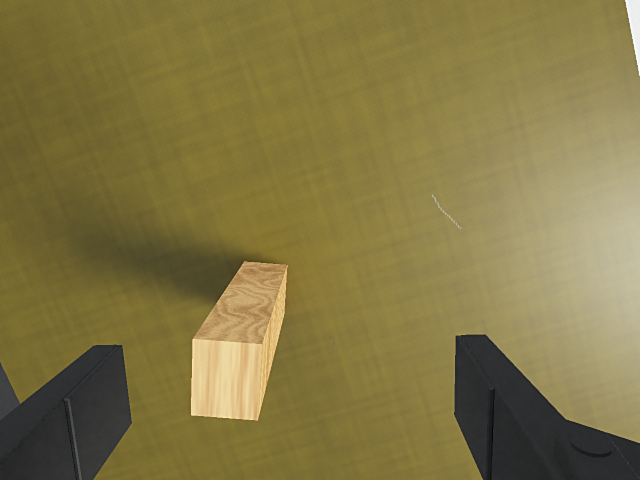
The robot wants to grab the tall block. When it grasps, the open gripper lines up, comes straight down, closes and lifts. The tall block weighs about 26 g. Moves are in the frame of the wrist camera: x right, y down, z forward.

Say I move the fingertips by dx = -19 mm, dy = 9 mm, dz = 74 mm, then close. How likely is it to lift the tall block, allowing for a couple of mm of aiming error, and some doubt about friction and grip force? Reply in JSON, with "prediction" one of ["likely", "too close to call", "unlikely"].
{"prediction": "likely"}
